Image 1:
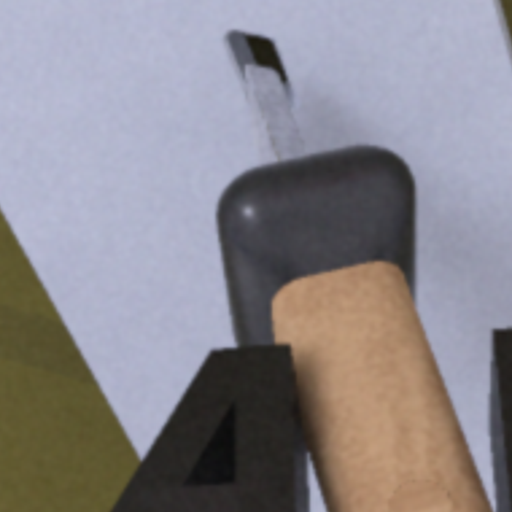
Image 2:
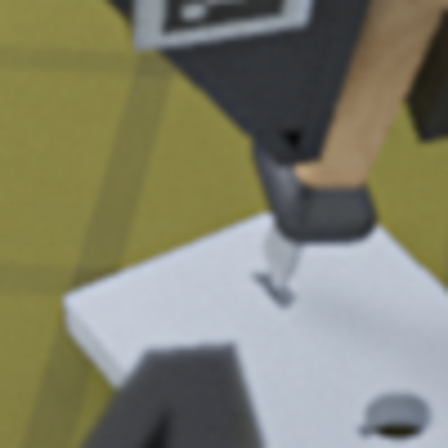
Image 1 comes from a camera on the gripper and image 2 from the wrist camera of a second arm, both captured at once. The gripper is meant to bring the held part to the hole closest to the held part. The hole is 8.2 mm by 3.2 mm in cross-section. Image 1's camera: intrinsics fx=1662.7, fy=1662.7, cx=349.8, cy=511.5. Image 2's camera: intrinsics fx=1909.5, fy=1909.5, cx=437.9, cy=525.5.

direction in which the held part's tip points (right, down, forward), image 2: [-0.34, 0.52, 0.78]
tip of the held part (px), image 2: [276, 268]

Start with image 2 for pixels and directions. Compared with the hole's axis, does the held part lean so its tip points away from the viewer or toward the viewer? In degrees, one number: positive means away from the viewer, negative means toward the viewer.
9

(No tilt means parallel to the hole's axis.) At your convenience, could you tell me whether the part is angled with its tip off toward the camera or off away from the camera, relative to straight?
Away
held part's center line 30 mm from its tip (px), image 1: [374, 418]

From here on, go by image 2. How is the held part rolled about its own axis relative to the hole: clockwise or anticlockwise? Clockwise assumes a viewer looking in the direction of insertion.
clockwise
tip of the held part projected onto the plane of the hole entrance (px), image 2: [277, 286]
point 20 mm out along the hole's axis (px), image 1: [248, 232]
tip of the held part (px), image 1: [263, 99]
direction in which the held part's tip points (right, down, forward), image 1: [-0.26, -0.81, 0.53]
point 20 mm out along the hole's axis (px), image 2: [269, 163]
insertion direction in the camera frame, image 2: [-0.02, 0.66, 0.75]
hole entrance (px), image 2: [277, 287]
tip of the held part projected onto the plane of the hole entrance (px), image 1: [266, 77]

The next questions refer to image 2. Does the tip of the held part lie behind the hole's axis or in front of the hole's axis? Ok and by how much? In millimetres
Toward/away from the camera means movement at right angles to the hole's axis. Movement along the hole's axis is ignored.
behind, 0.1 mm
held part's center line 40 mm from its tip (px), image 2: [374, 45]
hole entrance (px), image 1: [264, 78]
